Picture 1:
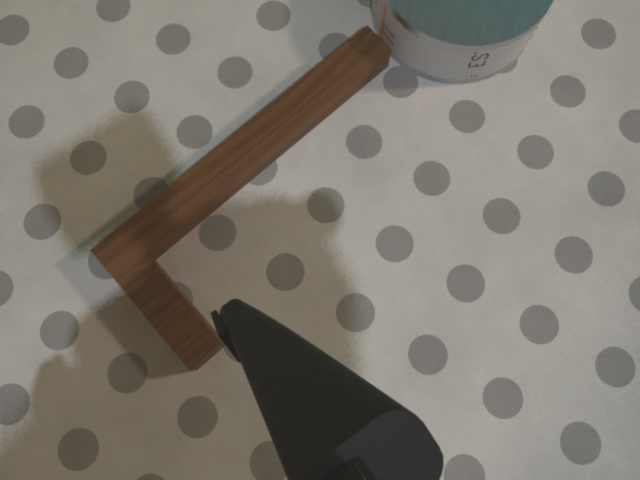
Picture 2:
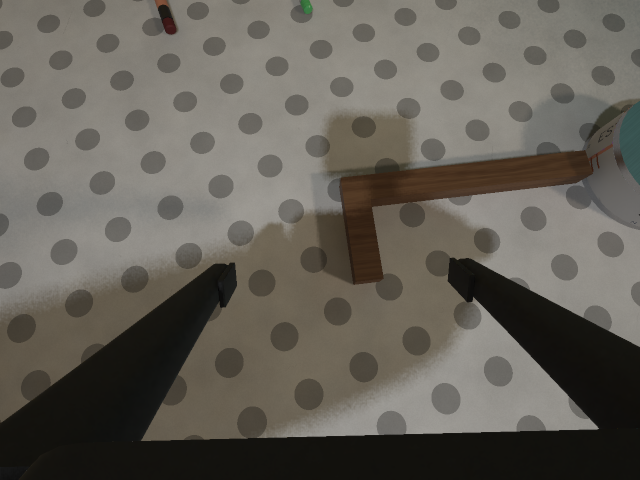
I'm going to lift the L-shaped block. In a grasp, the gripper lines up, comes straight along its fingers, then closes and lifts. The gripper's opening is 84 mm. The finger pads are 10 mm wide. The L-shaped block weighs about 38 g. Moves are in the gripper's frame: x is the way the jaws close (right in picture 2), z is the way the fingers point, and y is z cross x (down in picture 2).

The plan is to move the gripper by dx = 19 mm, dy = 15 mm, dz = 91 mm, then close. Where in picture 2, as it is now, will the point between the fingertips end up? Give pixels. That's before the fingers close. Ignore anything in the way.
(361, 242)

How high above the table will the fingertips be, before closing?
9 mm

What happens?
It's held firmly, and lifts cleanly.
